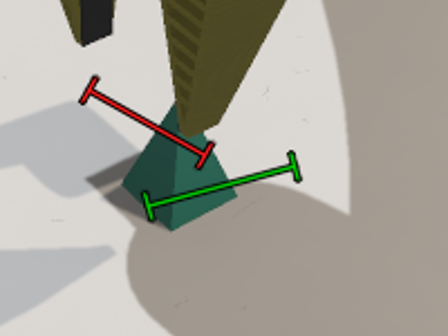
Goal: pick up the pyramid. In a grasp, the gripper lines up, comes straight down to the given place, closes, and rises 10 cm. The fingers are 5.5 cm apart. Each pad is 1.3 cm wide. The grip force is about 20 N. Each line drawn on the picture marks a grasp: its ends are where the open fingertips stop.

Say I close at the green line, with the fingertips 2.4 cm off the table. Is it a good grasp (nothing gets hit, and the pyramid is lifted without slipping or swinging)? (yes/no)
no
